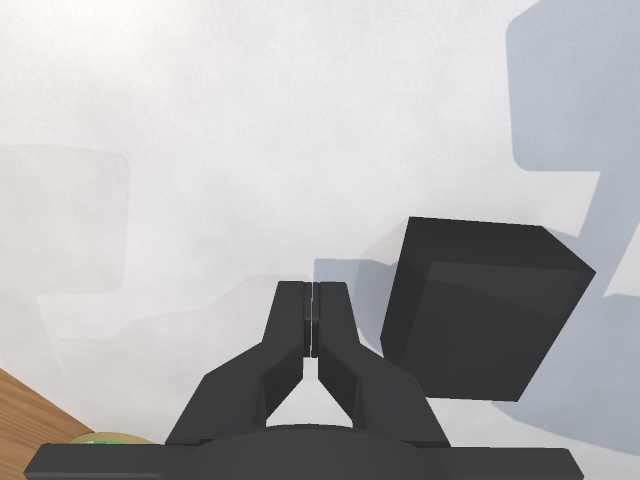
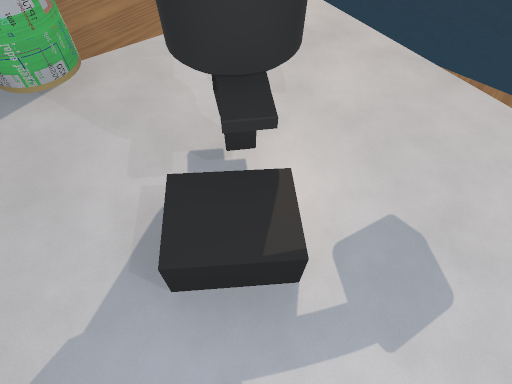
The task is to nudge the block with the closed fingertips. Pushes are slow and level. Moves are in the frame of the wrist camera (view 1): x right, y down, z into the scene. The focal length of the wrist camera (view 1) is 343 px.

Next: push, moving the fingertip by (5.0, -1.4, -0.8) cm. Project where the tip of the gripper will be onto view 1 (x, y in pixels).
(463, 261)

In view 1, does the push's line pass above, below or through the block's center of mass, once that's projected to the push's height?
Above it

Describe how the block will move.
It slides, and turns clockwise by about 35° (seen from above).

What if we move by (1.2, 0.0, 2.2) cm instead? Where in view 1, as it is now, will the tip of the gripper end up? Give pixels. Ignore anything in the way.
(341, 291)

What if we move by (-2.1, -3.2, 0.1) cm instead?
(253, 209)

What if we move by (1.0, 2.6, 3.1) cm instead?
(336, 347)

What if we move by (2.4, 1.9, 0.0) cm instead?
(379, 355)
